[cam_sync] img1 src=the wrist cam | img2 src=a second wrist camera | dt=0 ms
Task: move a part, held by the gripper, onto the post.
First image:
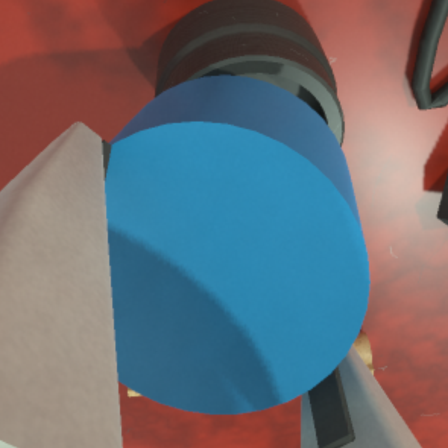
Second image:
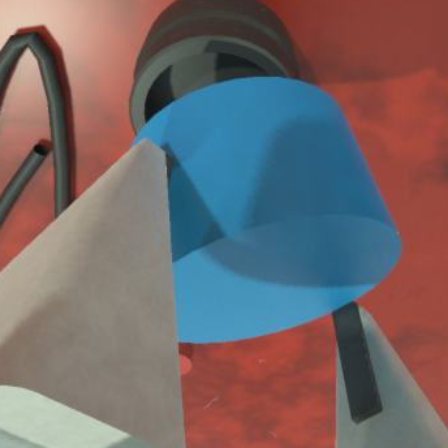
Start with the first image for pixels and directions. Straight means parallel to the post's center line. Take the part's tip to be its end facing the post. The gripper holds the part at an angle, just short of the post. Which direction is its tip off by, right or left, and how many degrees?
Right, 8.5 degrees

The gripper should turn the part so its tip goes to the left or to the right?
So the tip goes to the left.

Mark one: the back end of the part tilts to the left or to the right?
left

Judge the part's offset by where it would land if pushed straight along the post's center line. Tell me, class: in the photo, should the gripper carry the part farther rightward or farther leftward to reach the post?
It should carry it farther rightward.

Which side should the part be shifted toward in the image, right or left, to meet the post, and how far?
Right, 6.7 mm

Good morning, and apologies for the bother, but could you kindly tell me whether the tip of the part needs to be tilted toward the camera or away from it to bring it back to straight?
Toward

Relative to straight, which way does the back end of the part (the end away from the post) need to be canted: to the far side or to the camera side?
Far side
